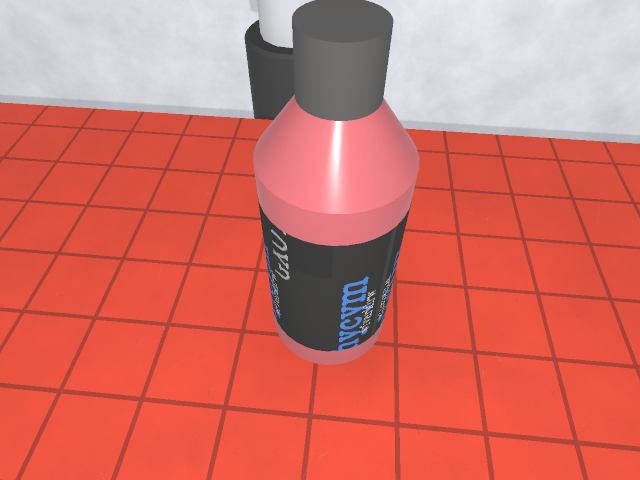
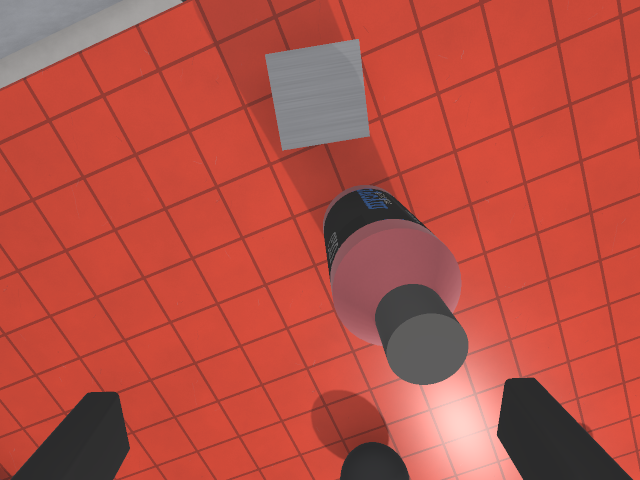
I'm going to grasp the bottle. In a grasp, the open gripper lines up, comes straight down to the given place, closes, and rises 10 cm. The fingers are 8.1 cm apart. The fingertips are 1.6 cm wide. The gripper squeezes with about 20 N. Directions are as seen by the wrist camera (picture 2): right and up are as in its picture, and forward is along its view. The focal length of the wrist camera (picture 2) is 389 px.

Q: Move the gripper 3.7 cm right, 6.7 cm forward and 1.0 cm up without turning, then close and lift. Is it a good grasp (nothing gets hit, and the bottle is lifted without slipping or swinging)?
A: Yes

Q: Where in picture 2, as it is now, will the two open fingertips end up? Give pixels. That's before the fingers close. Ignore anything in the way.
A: (308, 315) and (515, 309)
